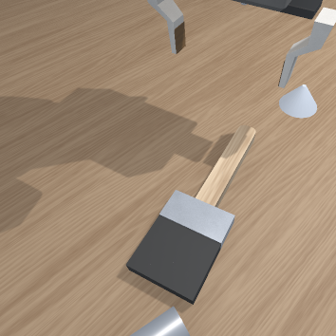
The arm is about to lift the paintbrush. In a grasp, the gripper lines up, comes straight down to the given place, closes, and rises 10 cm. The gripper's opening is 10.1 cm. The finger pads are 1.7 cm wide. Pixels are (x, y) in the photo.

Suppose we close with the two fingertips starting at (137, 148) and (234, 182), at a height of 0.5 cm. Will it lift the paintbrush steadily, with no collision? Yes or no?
Yes
